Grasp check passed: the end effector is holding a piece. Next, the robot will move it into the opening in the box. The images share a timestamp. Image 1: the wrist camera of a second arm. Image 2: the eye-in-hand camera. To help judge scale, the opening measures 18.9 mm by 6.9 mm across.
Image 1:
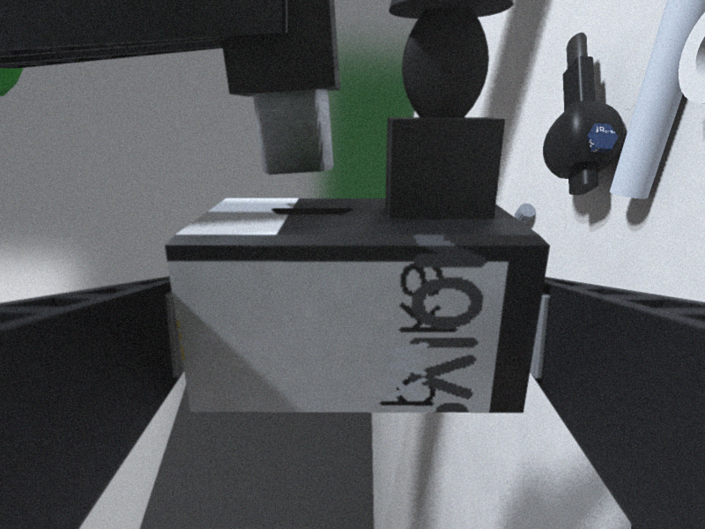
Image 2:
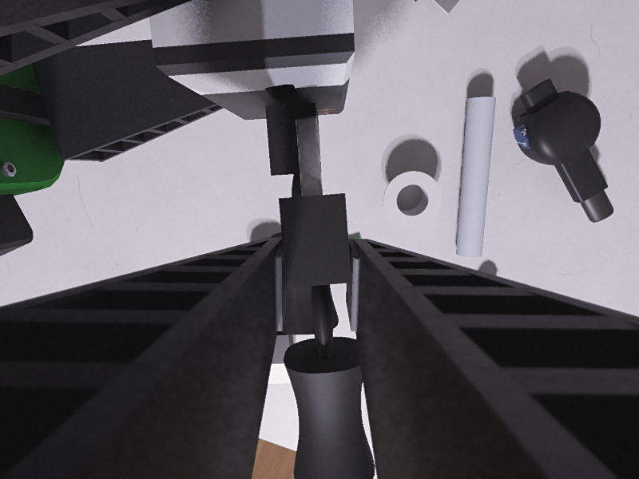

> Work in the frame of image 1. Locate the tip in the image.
(296, 171)
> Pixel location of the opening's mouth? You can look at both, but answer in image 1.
(311, 211)
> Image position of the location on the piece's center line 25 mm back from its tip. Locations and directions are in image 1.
(284, 52)
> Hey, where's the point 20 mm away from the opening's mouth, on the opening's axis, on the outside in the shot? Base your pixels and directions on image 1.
(308, 117)
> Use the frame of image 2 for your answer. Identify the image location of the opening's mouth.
(282, 92)
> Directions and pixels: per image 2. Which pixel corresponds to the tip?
(307, 123)
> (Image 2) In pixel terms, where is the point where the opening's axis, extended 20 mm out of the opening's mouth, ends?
(288, 176)
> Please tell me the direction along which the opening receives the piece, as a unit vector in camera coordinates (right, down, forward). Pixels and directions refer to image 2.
[-0.06, -0.98, -0.17]
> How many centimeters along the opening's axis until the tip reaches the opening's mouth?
0.8 cm
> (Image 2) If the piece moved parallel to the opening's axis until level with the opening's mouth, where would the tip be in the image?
(304, 88)
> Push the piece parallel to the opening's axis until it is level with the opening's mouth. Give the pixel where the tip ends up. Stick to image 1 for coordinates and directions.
(298, 205)
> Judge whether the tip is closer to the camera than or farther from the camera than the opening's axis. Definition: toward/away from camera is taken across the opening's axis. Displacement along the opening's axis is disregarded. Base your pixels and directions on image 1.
Farther
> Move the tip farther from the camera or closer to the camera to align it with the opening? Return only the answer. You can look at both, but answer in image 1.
Closer
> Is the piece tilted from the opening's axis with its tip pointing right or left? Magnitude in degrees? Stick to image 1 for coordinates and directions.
Right, 4 deg
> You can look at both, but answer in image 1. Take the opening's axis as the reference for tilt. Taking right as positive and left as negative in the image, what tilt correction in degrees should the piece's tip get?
-4°
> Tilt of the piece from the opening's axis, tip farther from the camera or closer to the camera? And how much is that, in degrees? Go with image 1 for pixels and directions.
Closer, 2 deg
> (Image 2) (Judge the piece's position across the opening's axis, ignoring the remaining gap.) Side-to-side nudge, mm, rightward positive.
-5 mm
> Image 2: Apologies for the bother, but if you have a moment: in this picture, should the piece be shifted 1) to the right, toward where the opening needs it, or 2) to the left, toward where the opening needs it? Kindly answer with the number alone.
2
